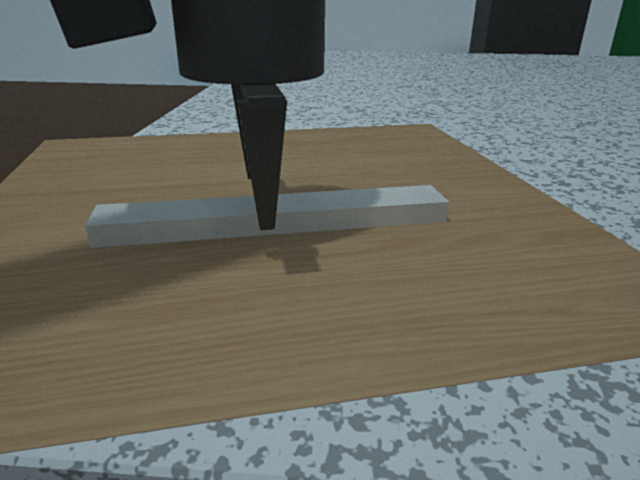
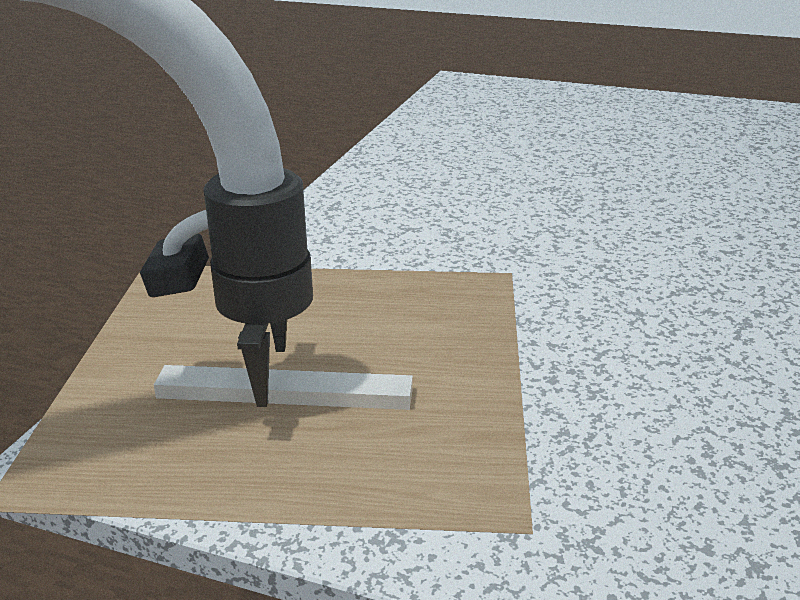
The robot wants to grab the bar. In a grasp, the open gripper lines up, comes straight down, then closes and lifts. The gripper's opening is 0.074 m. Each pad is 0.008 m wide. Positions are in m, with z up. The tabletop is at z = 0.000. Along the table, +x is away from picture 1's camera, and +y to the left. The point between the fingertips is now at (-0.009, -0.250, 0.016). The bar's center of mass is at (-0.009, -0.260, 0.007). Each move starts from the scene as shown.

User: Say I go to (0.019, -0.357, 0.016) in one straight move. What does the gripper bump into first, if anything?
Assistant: Nothing

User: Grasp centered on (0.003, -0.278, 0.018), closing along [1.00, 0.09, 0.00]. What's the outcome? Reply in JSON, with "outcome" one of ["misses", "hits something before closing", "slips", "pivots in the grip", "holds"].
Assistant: {"outcome": "misses"}

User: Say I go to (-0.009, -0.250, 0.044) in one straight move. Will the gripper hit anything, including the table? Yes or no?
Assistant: No

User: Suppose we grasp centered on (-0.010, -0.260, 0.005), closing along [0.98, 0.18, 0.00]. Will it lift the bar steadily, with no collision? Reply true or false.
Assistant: true

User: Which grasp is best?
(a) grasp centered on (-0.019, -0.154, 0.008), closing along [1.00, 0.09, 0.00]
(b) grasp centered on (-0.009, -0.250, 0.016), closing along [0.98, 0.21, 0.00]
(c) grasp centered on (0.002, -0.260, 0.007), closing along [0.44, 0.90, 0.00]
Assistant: (a)

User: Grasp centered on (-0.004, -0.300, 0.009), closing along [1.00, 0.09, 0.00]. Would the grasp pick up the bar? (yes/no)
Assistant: yes

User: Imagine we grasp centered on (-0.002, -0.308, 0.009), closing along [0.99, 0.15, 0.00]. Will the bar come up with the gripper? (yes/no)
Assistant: yes

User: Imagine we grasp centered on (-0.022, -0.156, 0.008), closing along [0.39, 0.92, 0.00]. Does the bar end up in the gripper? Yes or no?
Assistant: No

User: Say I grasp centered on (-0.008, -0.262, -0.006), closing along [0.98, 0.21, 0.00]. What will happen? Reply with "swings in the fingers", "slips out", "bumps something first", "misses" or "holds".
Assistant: bumps something first
